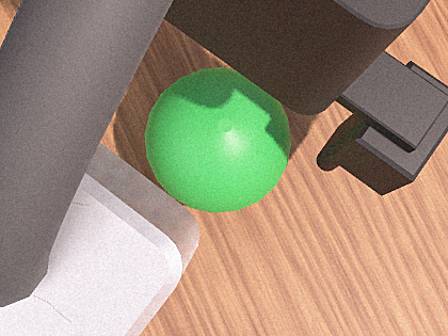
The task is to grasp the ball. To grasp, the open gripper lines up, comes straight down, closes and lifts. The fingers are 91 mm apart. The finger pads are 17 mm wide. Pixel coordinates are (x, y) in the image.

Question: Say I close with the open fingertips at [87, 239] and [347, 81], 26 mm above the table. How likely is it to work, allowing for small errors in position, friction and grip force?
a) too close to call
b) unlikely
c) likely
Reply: a
